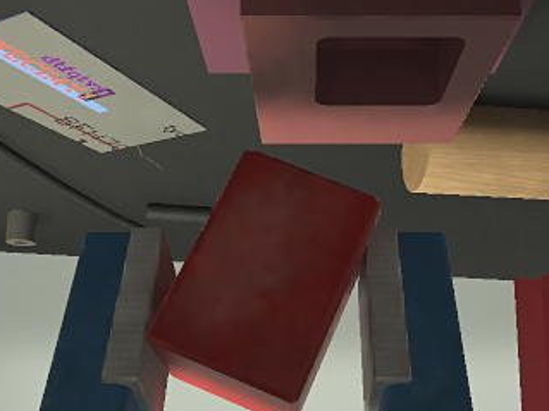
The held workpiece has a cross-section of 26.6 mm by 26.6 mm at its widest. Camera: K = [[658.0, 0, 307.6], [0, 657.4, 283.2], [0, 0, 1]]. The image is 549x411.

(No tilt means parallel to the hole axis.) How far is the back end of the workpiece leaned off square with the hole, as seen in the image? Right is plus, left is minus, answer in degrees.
-22.1°
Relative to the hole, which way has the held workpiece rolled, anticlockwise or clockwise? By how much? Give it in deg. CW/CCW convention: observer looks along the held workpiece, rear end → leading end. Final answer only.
0.0°
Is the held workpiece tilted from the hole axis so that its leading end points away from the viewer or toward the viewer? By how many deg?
Away, 12.5°
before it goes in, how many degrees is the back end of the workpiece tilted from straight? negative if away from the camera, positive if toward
+12.5°
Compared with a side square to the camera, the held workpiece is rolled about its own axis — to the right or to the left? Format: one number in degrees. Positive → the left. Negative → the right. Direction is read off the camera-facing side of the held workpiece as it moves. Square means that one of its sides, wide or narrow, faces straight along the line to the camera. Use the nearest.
+9.4
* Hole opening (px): [384, 74]
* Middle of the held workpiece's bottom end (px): [310, 205]
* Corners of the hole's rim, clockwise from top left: [316, 36], [468, 36], [439, 105], [314, 105]
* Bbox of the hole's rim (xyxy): [314, 36, 468, 105]
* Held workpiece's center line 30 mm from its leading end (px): [245, 343]
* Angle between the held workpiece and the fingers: 26.8°
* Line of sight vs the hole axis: 62.0°
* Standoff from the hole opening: 27.9 mm
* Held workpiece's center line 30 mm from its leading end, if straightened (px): [311, 361]
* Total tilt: 25.3°
